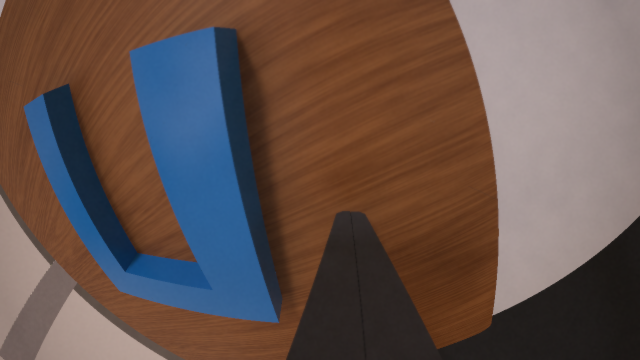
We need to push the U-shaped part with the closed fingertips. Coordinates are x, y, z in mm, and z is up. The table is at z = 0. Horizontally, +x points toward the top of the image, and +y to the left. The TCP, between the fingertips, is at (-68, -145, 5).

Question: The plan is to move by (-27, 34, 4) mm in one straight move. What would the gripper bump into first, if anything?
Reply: The U-shaped part
